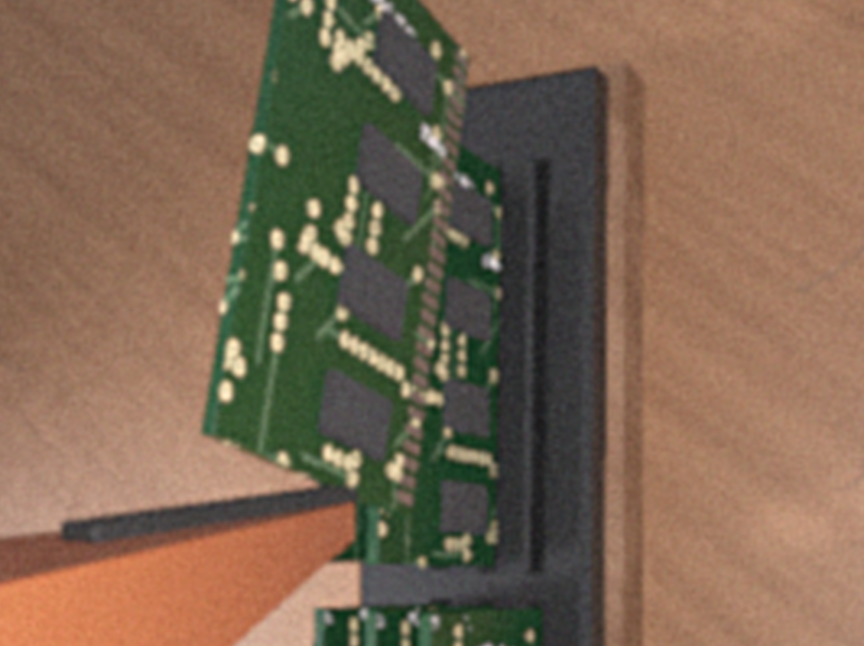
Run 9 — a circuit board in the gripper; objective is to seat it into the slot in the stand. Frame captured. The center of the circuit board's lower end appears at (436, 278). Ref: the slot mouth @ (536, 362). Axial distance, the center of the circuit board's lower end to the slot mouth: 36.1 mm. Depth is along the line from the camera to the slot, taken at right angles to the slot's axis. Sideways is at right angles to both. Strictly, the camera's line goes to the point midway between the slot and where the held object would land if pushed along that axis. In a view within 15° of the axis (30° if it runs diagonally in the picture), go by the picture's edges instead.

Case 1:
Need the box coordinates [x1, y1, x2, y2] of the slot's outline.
[527, 165, 545, 565]

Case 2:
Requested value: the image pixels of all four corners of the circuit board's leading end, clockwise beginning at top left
(458, 66), (469, 64), (412, 510), (400, 509)

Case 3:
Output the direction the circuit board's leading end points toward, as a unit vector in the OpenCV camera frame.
[0.50, 0.28, 0.82]

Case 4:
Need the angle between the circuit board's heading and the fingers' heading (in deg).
16°

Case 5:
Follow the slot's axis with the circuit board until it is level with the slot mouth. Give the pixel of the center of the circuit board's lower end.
(545, 326)

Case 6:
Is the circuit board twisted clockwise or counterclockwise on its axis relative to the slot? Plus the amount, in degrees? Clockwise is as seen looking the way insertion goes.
Clockwise, 2°

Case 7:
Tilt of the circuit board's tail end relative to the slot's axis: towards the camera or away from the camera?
Away

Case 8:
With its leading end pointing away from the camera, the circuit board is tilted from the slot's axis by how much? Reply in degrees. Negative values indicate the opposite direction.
-4

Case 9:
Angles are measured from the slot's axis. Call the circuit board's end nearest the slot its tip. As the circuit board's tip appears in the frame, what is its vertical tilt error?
Tip tilted down

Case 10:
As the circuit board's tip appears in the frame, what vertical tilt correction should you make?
Tip tilted up
